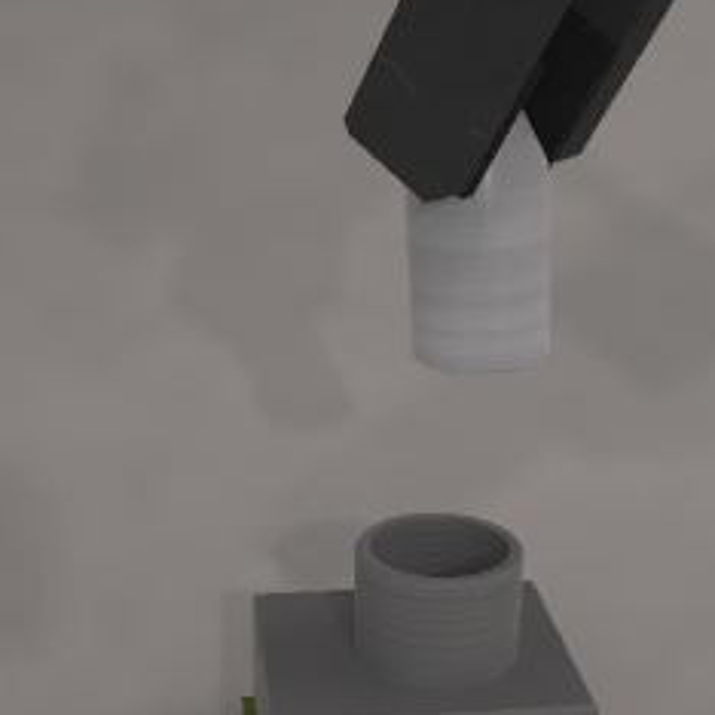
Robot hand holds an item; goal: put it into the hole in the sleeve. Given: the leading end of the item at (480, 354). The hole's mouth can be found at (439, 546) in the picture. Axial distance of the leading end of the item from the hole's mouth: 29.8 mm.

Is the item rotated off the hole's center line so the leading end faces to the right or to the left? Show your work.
Leading end at (480, 354)
20 mm back along its center line: (476, 203)
If it were straight, that would be at (487, 204)
The difference has a component of 11.3 px to the left
At about 7.78 px/mm, that's 11.3 / 7.78 = 1.5 mm
Its back end leans asin(1.5 / 20) = 4° that way, so its leading end points to the right
Answer: Right
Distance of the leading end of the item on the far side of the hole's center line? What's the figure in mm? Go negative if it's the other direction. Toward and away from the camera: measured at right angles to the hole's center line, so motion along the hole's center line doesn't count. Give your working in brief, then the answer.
Leading end at (480, 354), hole at (439, 546)
Gap along the axis ≈ 29.8 mm
Pushed straight in, it lands at (470, 553)
Its miss has a component of 6.0 px nearer to the camera
Scale that way ≈ 2.97 px/mm
Offset = 6.0 / 2.97 = 2.0 mm
Answer: -2.0
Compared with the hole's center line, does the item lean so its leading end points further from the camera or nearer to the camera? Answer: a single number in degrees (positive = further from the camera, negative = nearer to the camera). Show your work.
If it were straight, the item would be seen about 72° from end-on
It's seen about 73° from end-on
Its back end leans 73 - 72 = 1° further from the camera, so its leading end points nearer to the camera
Answer: -1
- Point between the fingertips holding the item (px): (463, 148)
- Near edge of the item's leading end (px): (480, 373)
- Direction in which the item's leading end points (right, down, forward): [0.02, 0.90, 0.43]
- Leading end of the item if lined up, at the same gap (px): (447, 347)
